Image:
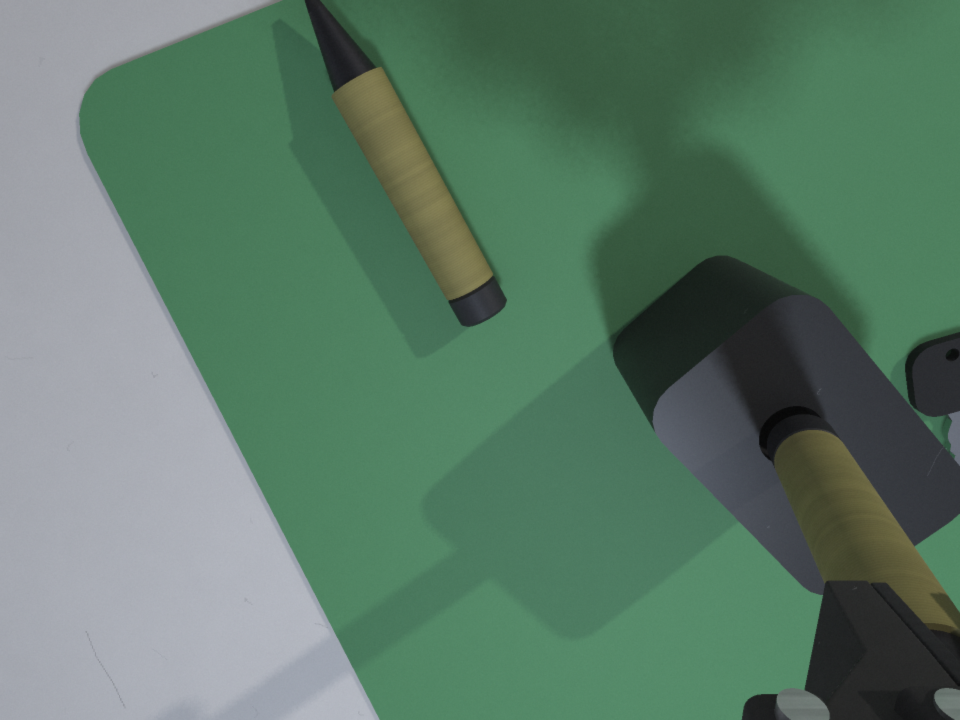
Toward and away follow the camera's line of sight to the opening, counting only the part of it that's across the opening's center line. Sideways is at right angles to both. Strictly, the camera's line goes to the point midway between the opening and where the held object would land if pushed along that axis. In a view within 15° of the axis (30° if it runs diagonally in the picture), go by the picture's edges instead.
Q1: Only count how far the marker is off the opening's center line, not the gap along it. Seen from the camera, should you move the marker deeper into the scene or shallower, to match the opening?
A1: Shallower

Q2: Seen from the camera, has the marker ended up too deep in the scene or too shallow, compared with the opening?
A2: Too deep

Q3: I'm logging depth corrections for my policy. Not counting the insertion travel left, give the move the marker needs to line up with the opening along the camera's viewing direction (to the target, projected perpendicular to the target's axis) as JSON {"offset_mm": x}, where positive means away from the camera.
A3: {"offset_mm": -0.8}

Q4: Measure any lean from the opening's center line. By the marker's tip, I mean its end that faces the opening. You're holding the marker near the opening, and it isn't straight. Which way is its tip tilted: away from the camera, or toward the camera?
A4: away
